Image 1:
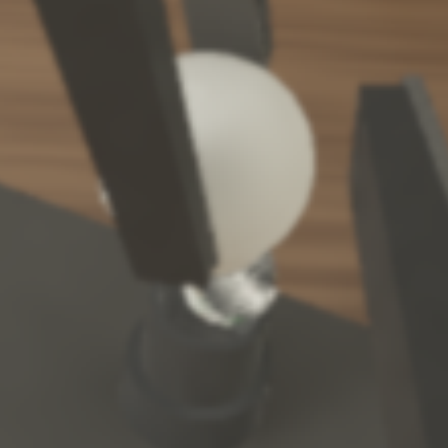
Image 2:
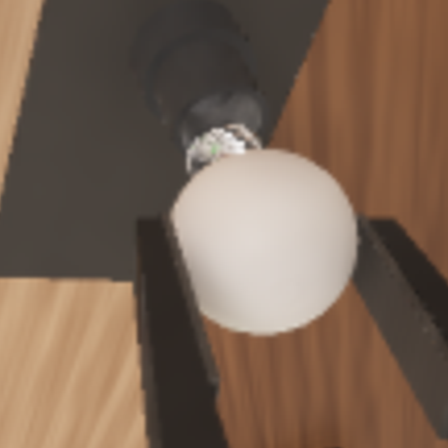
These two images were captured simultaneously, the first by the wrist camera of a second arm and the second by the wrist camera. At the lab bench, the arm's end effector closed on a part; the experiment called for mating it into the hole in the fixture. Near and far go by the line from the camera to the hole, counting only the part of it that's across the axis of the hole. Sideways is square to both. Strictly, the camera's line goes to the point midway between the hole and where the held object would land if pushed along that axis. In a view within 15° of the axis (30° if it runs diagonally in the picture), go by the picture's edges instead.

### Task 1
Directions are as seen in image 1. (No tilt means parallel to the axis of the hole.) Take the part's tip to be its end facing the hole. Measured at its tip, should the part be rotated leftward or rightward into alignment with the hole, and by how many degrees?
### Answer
Leftward, 13°
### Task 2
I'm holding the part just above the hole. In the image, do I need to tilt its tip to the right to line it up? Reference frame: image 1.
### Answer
No
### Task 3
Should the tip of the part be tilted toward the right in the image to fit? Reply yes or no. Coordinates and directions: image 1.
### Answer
no
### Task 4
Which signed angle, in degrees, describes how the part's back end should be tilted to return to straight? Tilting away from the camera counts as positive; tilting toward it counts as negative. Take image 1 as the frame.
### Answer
+6°
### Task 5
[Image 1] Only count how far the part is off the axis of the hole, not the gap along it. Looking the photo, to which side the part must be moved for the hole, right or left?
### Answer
Left
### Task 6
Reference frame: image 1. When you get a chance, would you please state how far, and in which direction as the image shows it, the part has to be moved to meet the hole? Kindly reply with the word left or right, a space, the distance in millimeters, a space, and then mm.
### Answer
left 2 mm
